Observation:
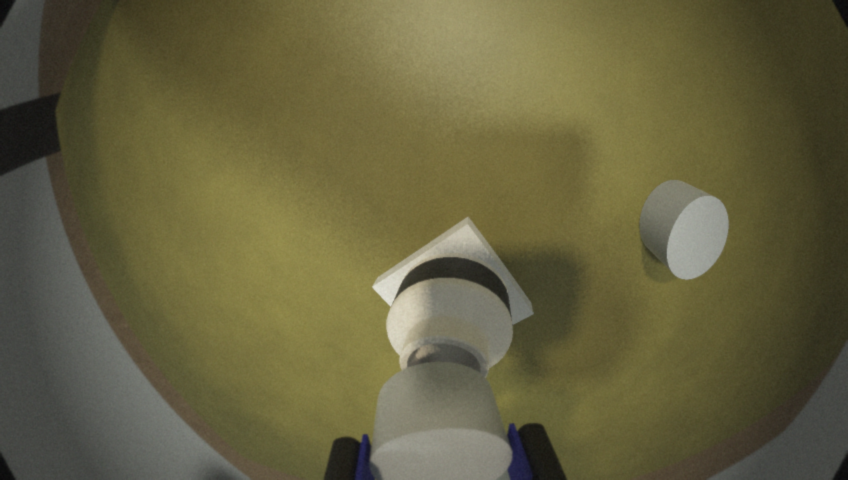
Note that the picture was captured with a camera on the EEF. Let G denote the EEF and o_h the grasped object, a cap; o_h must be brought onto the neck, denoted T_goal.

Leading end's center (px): (435, 404)
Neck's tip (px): (443, 369)
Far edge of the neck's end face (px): (439, 393)
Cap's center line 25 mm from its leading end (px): (441, 463)
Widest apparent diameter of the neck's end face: 86 px
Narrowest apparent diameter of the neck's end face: 55 px
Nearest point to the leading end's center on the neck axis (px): (438, 399)
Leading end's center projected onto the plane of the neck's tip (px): (440, 374)
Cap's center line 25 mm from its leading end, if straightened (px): (423, 469)
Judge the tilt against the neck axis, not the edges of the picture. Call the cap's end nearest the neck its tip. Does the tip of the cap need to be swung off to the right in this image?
Yes.
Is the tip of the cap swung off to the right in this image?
No.
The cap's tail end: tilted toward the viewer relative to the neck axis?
Yes
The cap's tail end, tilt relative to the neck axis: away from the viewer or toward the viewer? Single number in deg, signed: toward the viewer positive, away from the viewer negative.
10.6
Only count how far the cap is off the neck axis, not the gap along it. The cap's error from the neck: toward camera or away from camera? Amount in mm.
Away from camera, 3.3 mm.
